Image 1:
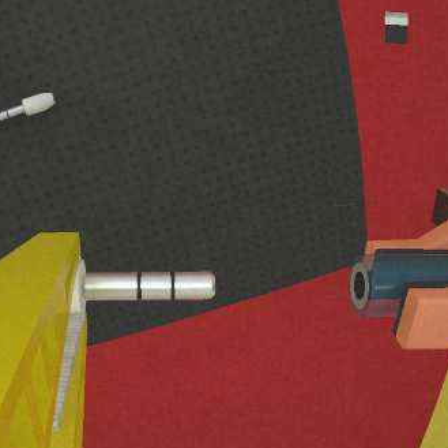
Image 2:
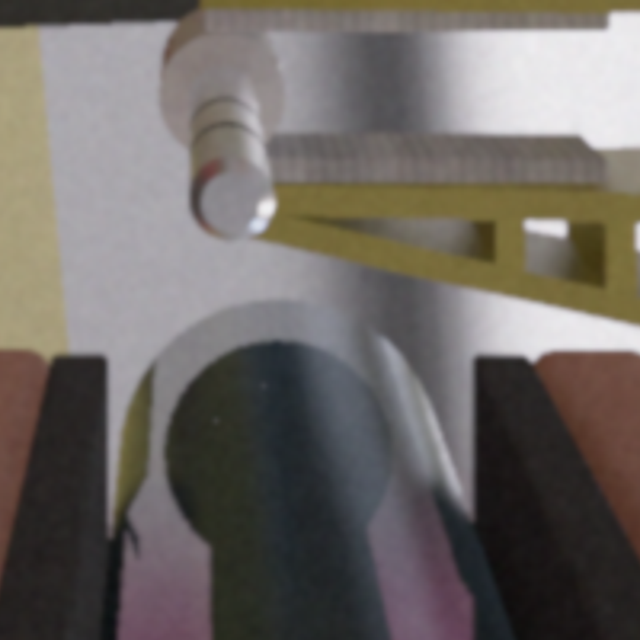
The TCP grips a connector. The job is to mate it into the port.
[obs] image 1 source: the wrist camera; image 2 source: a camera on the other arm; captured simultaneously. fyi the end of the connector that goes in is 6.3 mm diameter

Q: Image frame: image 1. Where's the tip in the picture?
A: (214, 285)
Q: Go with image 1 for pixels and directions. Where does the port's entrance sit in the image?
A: (359, 285)
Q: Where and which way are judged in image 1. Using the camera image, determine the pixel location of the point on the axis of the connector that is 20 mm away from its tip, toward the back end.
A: (126, 286)
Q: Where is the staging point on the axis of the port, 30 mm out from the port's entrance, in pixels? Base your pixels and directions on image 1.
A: (238, 287)
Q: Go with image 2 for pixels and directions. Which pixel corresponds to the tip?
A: (231, 203)
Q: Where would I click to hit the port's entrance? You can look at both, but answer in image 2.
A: (278, 454)
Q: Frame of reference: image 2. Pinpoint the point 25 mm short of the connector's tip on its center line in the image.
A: (223, 110)
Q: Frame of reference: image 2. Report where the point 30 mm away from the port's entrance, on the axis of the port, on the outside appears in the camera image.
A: (250, 227)
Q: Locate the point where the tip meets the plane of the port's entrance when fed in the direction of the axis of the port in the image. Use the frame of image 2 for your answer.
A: (252, 456)
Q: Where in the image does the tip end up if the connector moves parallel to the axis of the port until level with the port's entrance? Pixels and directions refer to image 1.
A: (357, 283)
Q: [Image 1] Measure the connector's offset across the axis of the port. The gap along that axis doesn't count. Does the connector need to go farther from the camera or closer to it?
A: Closer to the camera, by 1.0 mm.
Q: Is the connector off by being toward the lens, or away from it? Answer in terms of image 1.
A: Away from the lens, 1.0 mm.
